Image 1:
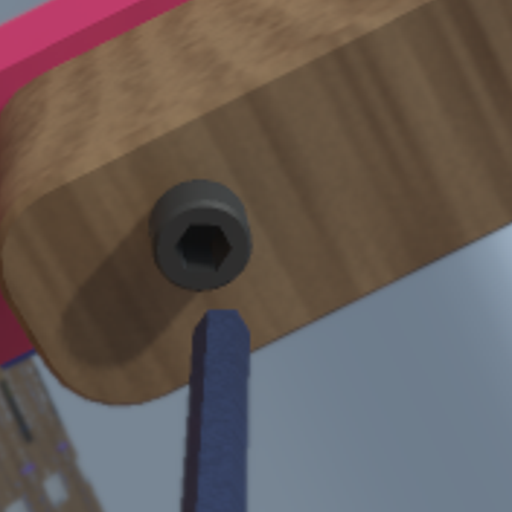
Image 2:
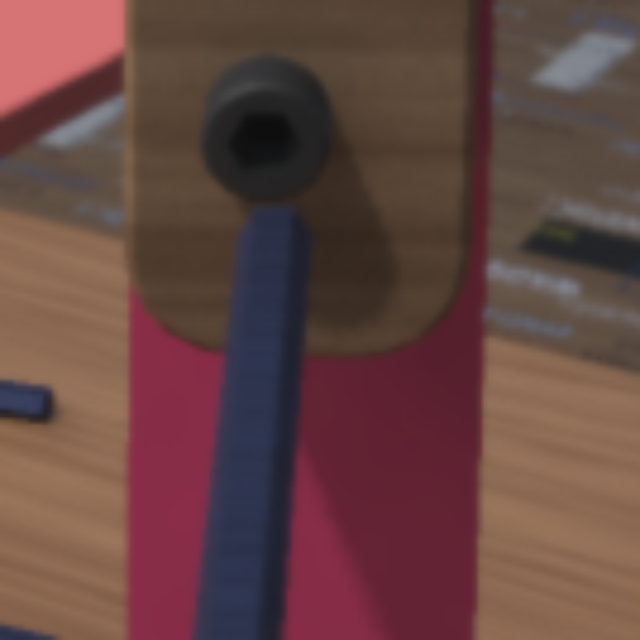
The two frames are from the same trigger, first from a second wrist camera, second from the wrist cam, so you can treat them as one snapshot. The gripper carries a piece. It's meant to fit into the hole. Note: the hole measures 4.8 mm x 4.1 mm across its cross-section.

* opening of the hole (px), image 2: (264,145)

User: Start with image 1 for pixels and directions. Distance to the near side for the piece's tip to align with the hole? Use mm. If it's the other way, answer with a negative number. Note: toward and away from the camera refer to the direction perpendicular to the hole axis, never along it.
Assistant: 1.2

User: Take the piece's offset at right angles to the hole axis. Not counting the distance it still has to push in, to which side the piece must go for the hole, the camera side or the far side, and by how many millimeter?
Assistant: To the camera side, 1.2 mm.

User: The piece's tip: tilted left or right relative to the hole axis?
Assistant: right

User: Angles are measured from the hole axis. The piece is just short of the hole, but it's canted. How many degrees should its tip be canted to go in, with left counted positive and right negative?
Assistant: +7.8°
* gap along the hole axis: 11.5 mm

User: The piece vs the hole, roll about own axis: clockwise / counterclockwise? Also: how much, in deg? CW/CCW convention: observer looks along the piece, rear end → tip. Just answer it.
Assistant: 1.4° counterclockwise
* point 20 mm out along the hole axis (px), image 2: (246,296)
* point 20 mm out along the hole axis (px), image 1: (229,371)
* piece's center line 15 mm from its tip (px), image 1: (216,445)
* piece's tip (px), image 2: (275,232)

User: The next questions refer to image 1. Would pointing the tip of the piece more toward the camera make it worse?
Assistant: Yes
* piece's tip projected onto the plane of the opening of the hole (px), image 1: (206,261)
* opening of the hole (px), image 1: (202,248)
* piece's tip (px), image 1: (221,329)
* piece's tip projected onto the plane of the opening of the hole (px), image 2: (284,149)
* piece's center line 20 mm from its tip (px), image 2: (254,457)

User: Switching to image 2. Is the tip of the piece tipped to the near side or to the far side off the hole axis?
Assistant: near side

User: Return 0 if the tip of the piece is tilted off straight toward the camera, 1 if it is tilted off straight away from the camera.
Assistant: 0
